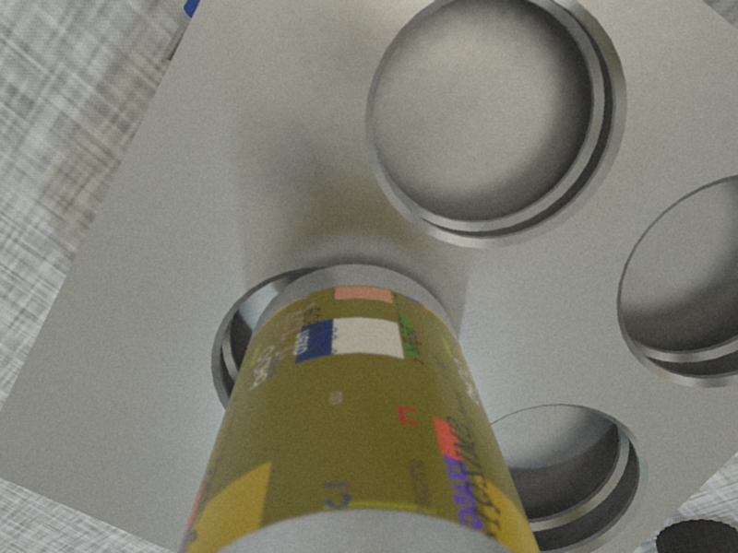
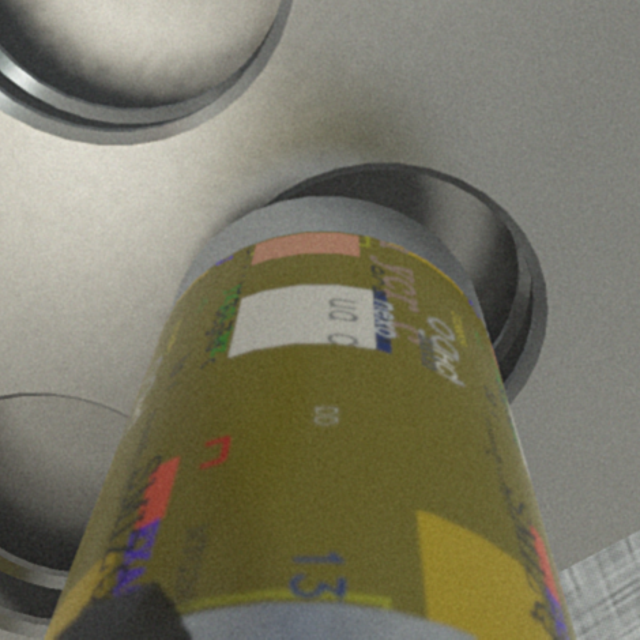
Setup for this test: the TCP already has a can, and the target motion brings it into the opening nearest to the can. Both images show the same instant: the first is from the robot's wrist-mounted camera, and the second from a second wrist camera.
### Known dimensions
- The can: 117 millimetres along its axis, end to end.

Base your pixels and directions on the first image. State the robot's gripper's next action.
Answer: Shift the can 8.5 mm left and 5.7 mm farther from the camera. Then slide it straight in.
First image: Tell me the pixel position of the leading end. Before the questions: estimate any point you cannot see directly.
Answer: (354, 359)
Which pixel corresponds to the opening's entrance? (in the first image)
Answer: (323, 371)
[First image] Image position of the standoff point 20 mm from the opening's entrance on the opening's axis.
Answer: (319, 411)
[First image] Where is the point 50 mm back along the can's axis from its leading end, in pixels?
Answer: (356, 474)
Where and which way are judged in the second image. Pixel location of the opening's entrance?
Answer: (379, 323)
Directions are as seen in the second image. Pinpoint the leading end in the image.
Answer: (326, 336)
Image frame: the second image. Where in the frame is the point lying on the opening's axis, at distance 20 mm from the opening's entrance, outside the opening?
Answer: (386, 378)
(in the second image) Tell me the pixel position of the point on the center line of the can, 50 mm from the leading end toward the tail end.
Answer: (319, 517)
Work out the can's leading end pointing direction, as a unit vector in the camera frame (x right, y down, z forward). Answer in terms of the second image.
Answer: [0.01, -0.40, 0.92]
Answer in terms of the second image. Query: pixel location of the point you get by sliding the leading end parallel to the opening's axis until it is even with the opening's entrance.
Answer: (326, 330)
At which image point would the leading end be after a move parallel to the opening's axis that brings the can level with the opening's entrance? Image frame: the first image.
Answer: (354, 355)
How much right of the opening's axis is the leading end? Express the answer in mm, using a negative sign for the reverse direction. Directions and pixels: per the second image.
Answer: -10.3
